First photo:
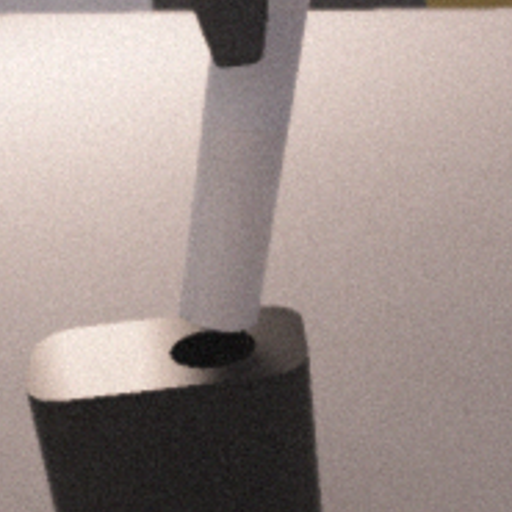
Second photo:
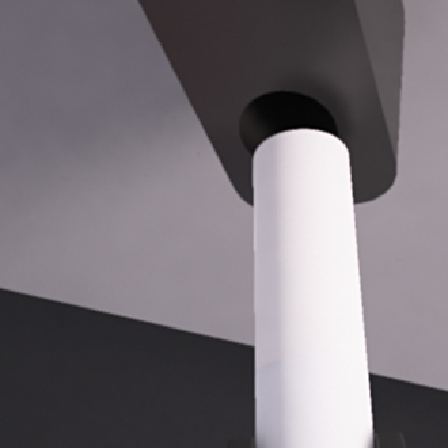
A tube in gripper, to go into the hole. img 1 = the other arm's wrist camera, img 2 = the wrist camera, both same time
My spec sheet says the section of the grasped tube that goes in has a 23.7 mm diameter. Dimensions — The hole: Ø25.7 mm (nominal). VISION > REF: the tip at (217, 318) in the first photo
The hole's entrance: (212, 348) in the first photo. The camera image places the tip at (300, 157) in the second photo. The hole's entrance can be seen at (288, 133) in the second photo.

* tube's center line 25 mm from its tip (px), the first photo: (229, 235)
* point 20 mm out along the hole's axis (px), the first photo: (204, 285)
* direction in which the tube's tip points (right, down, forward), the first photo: [-0.13, 0.87, 0.48]
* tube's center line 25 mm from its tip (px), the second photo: (304, 244)
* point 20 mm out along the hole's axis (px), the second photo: (276, 187)
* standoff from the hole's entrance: 7.5 mm
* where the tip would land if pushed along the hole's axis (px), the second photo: (304, 138)
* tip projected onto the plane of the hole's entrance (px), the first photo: (220, 341)
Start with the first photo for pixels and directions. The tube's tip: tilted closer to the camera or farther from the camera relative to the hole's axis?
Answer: closer
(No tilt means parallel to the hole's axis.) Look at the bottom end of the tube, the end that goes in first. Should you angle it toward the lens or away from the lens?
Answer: away
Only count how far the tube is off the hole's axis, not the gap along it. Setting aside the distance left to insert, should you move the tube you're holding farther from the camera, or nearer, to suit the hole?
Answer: Nearer
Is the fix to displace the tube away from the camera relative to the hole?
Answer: No
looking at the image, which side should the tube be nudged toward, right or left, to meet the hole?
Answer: left
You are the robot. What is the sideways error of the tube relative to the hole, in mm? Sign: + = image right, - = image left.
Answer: +2.5 mm
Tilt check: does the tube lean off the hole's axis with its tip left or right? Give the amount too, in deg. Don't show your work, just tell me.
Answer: 15° left
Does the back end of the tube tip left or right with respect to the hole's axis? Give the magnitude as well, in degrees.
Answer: 15° right
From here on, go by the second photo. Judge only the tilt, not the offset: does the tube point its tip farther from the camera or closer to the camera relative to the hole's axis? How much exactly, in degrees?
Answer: 11° closer
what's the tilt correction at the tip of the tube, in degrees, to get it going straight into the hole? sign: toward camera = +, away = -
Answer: -11°
